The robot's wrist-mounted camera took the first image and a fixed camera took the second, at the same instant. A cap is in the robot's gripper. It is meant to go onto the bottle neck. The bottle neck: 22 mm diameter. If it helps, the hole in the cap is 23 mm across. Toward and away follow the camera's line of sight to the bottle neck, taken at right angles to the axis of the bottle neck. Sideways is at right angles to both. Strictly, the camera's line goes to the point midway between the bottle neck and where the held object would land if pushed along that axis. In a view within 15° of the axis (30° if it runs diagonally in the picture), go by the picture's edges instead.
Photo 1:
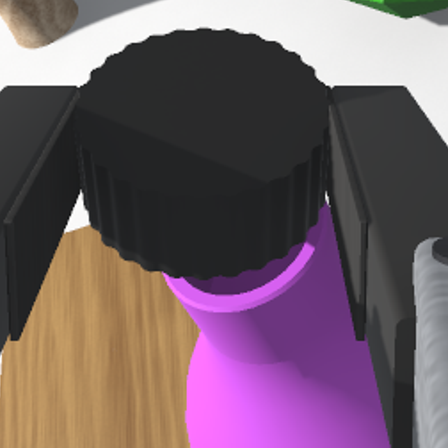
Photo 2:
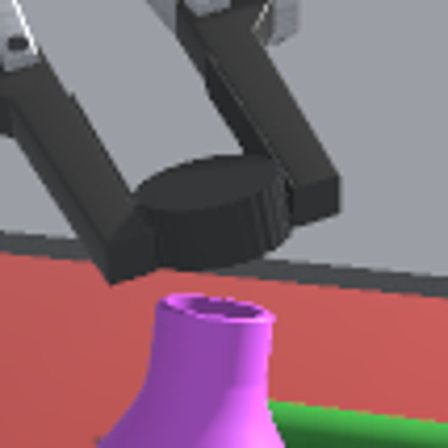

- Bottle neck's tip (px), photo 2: [215, 307]
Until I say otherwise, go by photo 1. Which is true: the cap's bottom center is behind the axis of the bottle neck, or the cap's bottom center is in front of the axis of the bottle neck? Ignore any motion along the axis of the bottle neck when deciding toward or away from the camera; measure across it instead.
In front
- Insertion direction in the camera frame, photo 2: [-0.13, 0.98, 0.16]
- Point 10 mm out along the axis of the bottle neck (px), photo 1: [211, 181]
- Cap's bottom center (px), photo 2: [219, 241]
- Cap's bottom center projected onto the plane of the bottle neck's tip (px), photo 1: [242, 244]
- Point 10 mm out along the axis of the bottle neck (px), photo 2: [222, 254]
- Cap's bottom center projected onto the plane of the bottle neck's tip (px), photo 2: [211, 305]
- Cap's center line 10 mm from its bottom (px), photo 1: [202, 119]
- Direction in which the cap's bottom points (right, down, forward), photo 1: [0.00, 0.80, 0.61]
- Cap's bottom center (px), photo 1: [204, 185]
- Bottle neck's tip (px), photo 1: [241, 231]
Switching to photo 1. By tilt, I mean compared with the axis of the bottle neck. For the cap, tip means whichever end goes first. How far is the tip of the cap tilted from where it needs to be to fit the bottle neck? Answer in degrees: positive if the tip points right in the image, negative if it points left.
-20.9°
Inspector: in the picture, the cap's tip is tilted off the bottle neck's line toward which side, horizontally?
Left
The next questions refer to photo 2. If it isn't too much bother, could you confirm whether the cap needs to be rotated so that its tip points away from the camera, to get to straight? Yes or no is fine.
No
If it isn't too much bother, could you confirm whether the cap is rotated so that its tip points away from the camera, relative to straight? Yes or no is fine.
Yes
